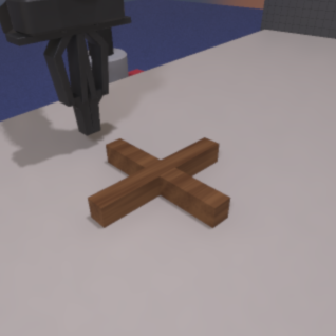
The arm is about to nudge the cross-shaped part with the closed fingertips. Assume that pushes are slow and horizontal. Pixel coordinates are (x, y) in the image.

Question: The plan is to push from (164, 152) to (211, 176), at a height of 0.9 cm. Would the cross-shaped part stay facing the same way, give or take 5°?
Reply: No
